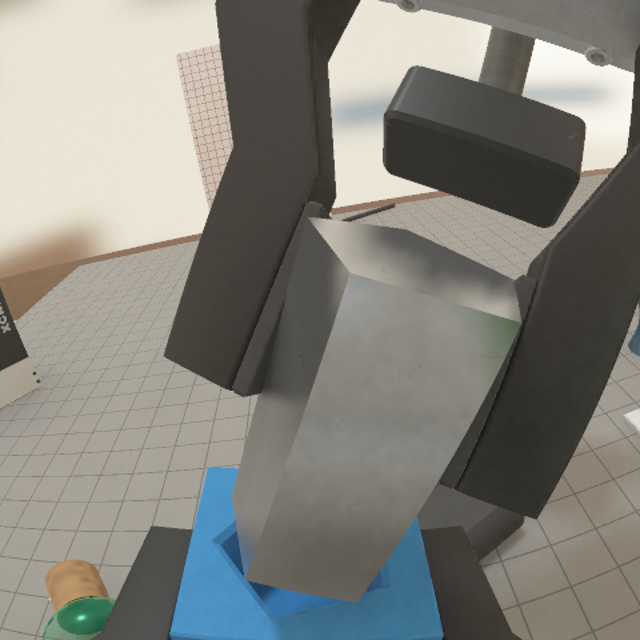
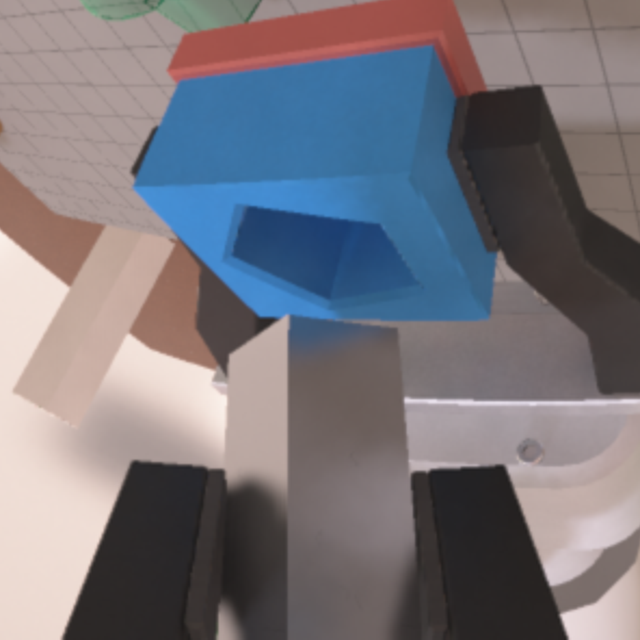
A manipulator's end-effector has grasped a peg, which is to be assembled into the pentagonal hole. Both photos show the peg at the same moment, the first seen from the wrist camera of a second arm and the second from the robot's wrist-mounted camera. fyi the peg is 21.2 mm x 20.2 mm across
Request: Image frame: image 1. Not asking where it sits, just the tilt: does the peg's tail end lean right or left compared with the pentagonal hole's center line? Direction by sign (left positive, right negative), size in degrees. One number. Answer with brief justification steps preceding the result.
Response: Tip at (308, 534)
30 mm back along its center line: (393, 335)
If it were straight, that would be at (308, 325)
The difference has a component of 85.5 px right
At about 10.96 px/mm, that's 85.5 / 10.96 = 7.8 mm
Its tail end leans asin(7.8 / 30) = 15° that way, so its tip points left
=> -15

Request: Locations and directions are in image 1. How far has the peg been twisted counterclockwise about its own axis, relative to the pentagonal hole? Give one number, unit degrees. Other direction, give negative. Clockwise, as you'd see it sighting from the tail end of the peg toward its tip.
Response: -23

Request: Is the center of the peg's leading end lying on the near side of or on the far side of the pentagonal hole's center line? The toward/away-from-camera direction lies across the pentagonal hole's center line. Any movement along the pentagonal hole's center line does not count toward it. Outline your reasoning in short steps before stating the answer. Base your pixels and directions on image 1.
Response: Image 1: tip at (308, 534), pentagonal hole at (306, 544)
Image 2: tip at (320, 354), pentagonal hole at (318, 263)
Let g be the gap along the axis, d the offset away from image 1's camera, and s the offset to the right in image 1
s ≈ 0.2 mm
In image 1 it looks 1.2 mm out along the axis: 0.59 g + 0.81 d = 1.2
In image 2 it looks 11.0 mm out along the axis: 0.9 g - 0.38 d - 0.22 s = 11.0
Solving: g = 9.9 mm, d = -5.7 mm
=> near side

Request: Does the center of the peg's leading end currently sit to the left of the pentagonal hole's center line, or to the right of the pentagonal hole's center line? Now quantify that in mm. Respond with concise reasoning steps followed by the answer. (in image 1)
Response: Tip at (308, 534), pentagonal hole at (306, 544)
Gap along the axis ≈ 9.9 mm
Pushed straight in, it lands at (308, 574)
Its miss has a component of 1.4 px right
Scale that way ≈ 6.93 px/mm
Offset = 1.4 / 6.93 = 0.2 mm
=> right, 0.2 mm
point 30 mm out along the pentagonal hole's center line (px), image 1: (306, 381)
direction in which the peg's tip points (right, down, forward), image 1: [-0.26, 0.90, 0.35]
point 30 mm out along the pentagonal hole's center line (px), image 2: (255, 499)
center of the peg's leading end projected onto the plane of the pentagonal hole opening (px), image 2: (337, 284)
